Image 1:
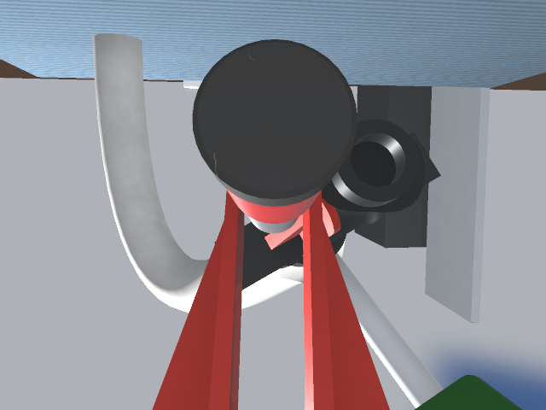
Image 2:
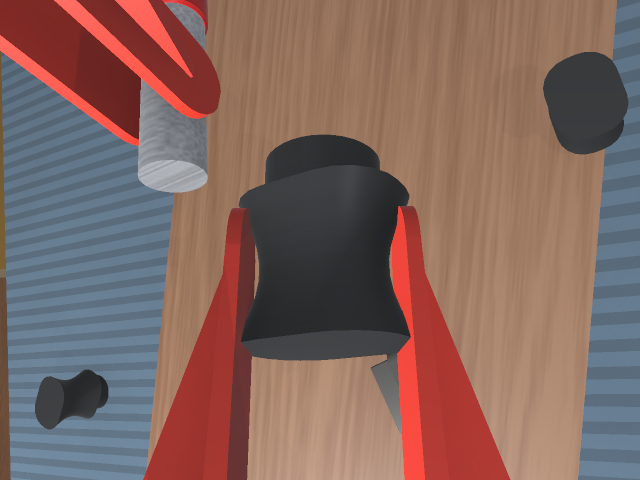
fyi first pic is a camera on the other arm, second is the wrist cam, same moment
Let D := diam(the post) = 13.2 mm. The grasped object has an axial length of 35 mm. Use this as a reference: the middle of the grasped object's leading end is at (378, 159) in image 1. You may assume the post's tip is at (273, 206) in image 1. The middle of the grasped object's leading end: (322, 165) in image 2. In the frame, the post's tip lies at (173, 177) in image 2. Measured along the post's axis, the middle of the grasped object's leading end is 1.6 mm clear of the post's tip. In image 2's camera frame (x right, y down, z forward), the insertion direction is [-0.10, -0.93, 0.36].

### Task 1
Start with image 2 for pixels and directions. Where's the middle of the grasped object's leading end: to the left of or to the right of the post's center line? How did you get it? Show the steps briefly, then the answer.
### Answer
Leading end at (322, 165), post at (173, 177)
Gap along the axis ≈ 1.6 mm
Pushed straight on, it lands at (321, 157)
Its miss has a component of 149.3 px to the right
Scale that way ≈ 5.19 px/mm
Offset = 149.3 / 5.19 = 28.8 mm
Final answer: Right
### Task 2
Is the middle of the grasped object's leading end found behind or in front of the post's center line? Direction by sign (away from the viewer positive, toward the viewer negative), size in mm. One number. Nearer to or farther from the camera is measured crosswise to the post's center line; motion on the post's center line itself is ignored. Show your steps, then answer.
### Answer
Leading end at (322, 165), post at (173, 177)
Gap along the axis ≈ 1.6 mm
Pushed straight on, it lands at (321, 157)
Its miss has a component of 14.7 px toward the viewer
Scale that way ≈ 2.57 px/mm
Offset = 14.7 / 2.57 = 5.7 mm
Final answer: -5.7
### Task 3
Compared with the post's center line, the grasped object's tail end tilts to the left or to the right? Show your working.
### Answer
Leading end at (322, 165)
30 mm back along its center line: (324, 319)
If it were straight, that would be at (339, 319)
The difference has a component of 15.5 px to the left
At about 5.8 px/mm, that's 15.5 / 5.8 = 2.7 mm
Its tail end leans asin(2.7 / 30) = 5° that way, so its leading end points to the right
Final answer: Left
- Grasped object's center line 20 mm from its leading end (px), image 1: (357, 177)
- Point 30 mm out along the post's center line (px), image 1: (273, 218)
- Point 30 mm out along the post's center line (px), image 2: (172, 329)
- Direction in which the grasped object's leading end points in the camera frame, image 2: [-0.01, -0.93, 0.37]
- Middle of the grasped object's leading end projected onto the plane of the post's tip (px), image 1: (379, 157)
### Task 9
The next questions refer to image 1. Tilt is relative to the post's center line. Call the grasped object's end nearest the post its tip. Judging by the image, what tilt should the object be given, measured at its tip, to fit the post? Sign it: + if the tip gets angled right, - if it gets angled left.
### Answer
-4°
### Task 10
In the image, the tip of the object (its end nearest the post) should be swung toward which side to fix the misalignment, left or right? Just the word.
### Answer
left
